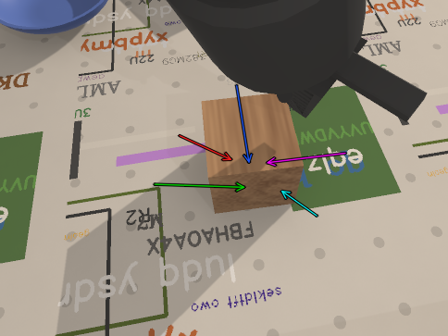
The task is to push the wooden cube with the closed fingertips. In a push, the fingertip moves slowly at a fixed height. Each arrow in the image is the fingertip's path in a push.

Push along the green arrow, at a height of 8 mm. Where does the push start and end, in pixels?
From (154, 184) to (244, 187)

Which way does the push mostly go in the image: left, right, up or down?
right

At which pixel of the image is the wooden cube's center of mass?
(249, 154)

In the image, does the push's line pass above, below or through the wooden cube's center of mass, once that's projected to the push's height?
Below it

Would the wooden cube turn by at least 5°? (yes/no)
yes
